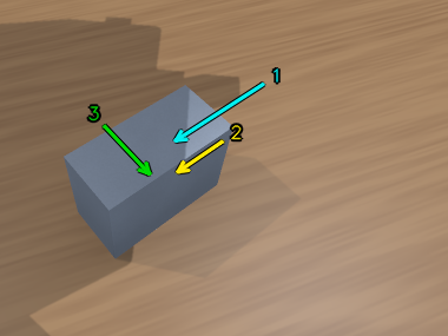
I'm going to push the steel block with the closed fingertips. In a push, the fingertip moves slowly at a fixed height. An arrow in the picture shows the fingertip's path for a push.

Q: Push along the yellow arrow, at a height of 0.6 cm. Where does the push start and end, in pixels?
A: From (222, 141) to (178, 171)

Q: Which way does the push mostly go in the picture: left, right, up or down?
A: left

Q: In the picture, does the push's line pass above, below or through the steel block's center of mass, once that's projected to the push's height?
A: Through it

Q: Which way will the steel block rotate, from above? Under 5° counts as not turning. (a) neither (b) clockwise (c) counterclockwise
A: a
